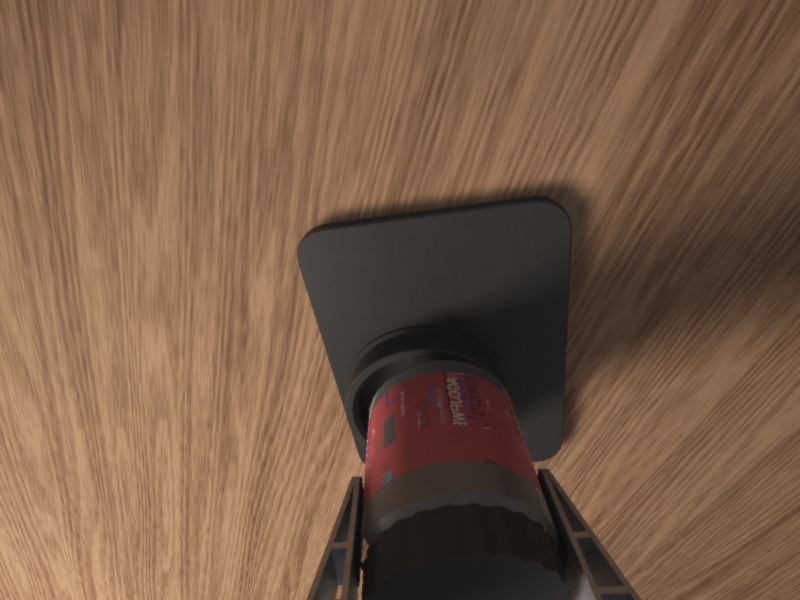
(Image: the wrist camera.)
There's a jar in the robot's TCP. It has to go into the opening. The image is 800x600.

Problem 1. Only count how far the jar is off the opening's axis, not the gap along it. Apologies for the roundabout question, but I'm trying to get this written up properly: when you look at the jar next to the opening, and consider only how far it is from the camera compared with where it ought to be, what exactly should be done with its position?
Move it farther from the camera

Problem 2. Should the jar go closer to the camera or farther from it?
Farther

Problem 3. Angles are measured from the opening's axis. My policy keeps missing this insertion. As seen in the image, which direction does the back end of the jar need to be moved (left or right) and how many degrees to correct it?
Left, 4 degrees

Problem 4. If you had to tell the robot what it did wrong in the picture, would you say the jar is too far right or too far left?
I'd say it's too far right.

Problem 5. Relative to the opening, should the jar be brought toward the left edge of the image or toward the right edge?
It should be brought toward the left edge.

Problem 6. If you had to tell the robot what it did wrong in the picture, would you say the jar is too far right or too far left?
I'd say it's too far right.
